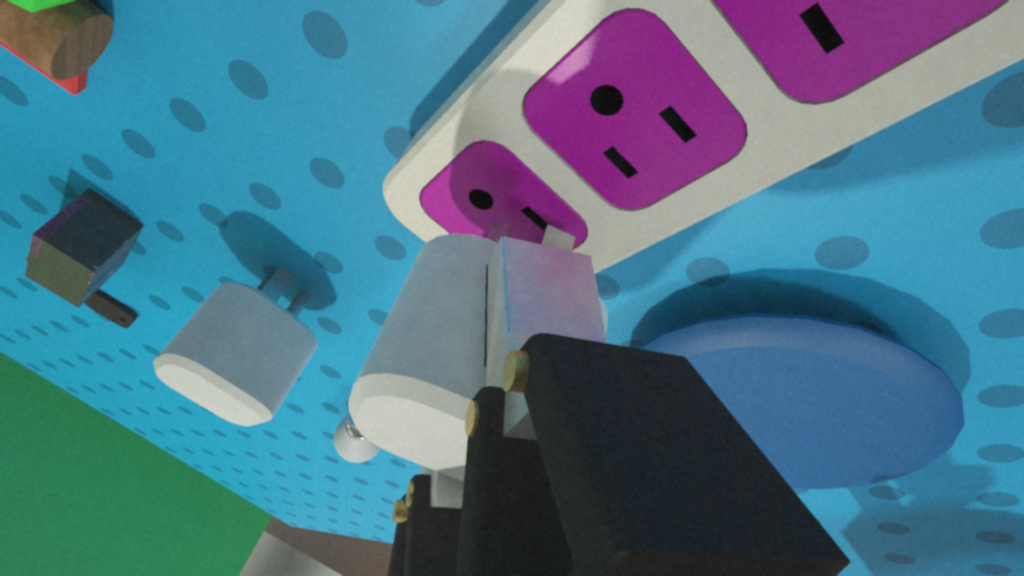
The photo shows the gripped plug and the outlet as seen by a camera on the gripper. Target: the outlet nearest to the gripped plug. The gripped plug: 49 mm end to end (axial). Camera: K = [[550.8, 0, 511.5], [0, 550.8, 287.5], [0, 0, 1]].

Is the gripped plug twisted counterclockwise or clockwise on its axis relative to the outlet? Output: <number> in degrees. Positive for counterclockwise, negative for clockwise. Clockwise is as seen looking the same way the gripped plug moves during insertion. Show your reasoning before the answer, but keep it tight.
Across its tip, its midline runs from [492, 223] to [561, 255]
Matched to the outlet, that would run from [499, 216] to [554, 261]
So it's rolled about 20° counterclockwise
Answer: 20
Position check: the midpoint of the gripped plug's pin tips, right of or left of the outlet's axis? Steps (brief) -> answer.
Tip at [527, 239], outlet at [500, 216]
Gap along the axis ≈ 3.5 mm
Pushed straight in, it lands at [531, 228]
Its miss has a component of 33.1 px right
Scale that way ≈ 4.54 px/mm
Offset = 33.1 / 4.54 = 7.3 mm
Answer: Right
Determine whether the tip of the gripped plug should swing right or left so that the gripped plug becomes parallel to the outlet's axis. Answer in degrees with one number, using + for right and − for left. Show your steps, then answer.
Tip at [527, 239]
30 mm back along its center line: [488, 354]
If it were straight, that would be at [482, 350]
The difference has a component of 6.9 px right
At about 5.46 px/mm, that's 6.9 / 5.46 = 1.3 mm
Its tail end leans asin(1.3 / 30) = 2° that way, so its tip points left
Answer: 2
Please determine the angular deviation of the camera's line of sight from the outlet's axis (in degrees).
45°
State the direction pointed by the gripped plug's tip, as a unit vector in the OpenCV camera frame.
[0.25, -0.75, 0.61]
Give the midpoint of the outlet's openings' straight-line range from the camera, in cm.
12.2 cm
